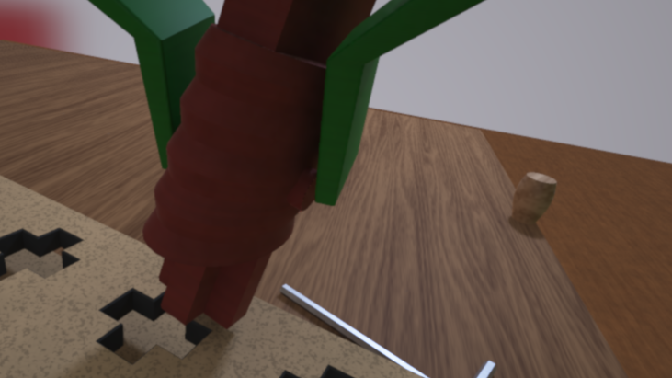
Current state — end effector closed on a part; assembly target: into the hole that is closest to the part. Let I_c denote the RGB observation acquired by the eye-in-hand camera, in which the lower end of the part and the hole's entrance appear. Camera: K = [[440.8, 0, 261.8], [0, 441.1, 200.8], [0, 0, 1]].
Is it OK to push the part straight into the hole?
No. Swing the part's back end 13 deg left, pivoting on its tip. Shift the part 11.4 mm left and 1.9 mm to the near side. Then slide it straight in.

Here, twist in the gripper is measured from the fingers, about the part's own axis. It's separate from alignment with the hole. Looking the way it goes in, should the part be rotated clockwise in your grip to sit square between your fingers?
No

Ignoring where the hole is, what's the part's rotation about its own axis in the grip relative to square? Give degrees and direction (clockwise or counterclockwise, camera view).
8° clockwise

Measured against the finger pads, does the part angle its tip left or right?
left

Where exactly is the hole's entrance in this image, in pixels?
[155, 320]

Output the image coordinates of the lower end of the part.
[200, 299]

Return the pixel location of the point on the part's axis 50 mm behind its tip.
[266, 122]

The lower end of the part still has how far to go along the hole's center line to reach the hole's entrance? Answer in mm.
5.5 mm

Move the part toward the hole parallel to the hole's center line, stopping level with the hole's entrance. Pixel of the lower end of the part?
[199, 315]
